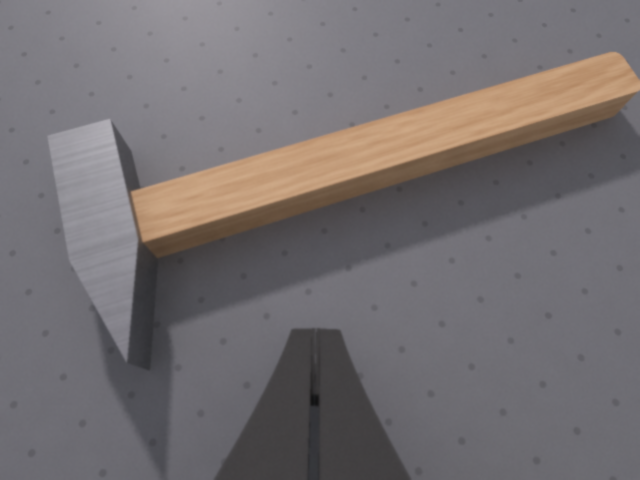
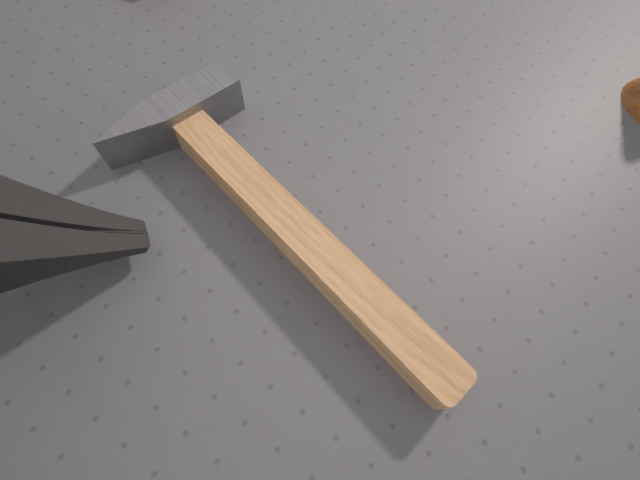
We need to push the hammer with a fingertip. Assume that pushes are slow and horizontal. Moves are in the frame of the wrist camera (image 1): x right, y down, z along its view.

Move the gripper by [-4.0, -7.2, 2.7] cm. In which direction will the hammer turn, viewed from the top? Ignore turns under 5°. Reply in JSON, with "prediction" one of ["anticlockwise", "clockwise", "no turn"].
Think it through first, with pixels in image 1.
The push goes from [315, 333] to [208, 125].
In image 1, it goes mostly up.
The center of mass is at [149, 214].
The push's line passes right of the center of mass.
Pushing up, right of the center of mass, turns it counterclockwise.
Answer: {"prediction": "anticlockwise"}

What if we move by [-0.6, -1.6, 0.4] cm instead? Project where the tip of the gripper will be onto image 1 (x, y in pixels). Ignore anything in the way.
[298, 281]

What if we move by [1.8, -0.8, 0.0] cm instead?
[372, 307]
